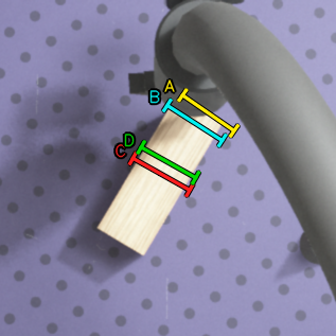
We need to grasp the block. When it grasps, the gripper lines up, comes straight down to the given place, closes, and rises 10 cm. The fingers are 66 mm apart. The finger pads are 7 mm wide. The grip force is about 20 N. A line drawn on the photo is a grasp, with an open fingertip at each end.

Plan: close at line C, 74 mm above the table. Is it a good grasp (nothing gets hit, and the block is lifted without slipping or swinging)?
No.
